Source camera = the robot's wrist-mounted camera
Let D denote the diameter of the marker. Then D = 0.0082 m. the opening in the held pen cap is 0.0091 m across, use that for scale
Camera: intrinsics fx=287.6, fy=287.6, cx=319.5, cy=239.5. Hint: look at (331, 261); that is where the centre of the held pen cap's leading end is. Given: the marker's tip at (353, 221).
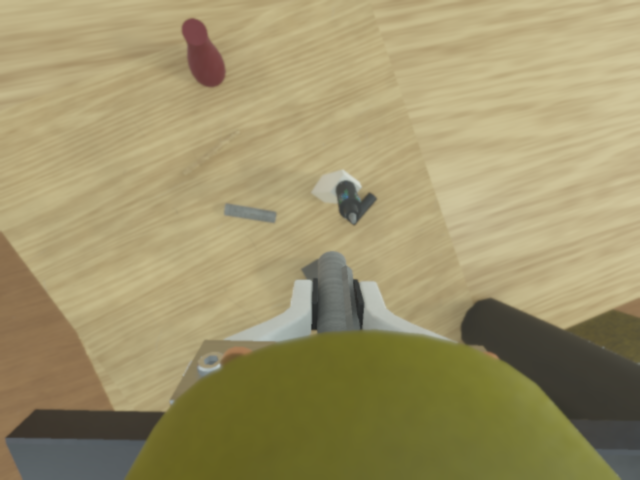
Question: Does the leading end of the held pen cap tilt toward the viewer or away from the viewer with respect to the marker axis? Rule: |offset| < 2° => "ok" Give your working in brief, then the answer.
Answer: Leading end at (331, 261)
30 mm back along its center line: (334, 321)
If it were straight, that would be at (335, 312)
The difference has a component of 9.3 px away from the viewer
At about 2.47 px/mm, that's 9.3 / 2.47 = 3.8 mm
Its back end leans asin(3.8 / 30) = 7° that way, so its leading end points toward the viewer
Answer: toward
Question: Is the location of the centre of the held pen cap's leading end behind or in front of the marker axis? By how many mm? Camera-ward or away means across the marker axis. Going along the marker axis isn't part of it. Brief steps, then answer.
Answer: Leading end at (331, 261), marker at (353, 221)
Gap along the axis ≈ 44.0 mm
Pushed straight on, it lands at (329, 219)
Its miss has a component of 6.4 px toward the viewer
Scale that way ≈ 1.7 px/mm
Offset = 6.4 / 1.7 = 3.8 mm
Answer: in front, 3.8 mm
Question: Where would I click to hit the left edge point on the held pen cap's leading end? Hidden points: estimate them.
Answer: (318, 263)
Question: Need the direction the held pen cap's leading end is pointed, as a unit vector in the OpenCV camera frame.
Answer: [0.00, -0.56, 0.83]
